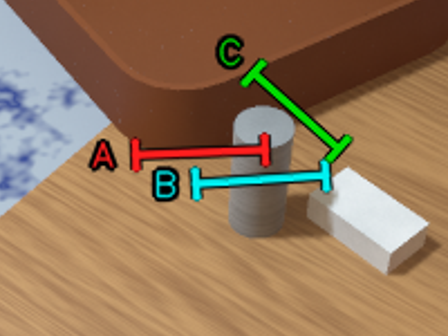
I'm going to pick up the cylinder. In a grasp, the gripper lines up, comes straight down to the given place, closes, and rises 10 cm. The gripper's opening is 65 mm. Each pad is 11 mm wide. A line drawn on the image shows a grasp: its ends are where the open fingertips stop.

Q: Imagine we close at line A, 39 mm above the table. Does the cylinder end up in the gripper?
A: No.
